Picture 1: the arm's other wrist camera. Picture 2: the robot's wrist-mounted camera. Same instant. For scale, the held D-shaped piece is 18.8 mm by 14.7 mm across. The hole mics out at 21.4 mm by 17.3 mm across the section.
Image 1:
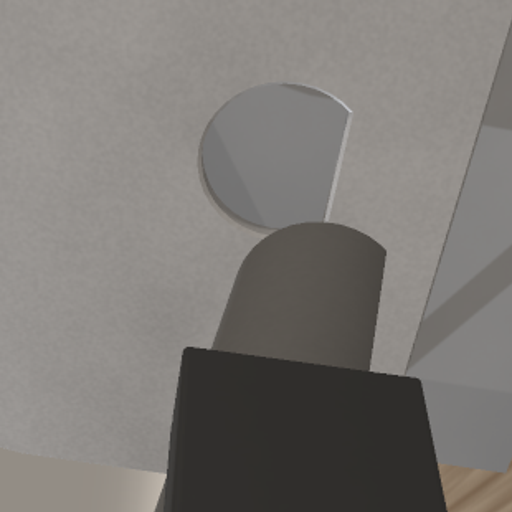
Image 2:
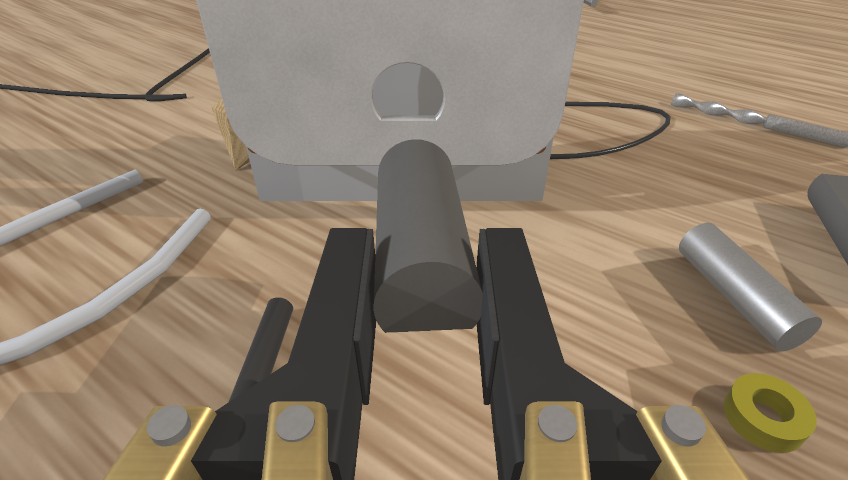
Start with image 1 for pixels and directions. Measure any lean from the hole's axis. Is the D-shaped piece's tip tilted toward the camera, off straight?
No.
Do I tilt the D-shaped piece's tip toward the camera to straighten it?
Yes.
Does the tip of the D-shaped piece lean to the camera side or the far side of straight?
It leans to the far side, by 5°.
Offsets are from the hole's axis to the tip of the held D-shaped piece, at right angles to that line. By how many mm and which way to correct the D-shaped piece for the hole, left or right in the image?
4.3 mm left
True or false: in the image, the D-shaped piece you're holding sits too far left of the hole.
False
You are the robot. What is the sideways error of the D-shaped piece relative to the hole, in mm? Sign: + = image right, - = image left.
+4.3 mm
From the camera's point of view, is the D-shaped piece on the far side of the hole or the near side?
The near side
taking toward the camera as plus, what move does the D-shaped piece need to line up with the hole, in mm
-2.0 mm
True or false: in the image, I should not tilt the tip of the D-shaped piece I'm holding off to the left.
False
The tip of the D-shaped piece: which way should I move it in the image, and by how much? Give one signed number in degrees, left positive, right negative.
7°
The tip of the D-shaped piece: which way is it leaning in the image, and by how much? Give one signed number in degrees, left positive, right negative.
-7°
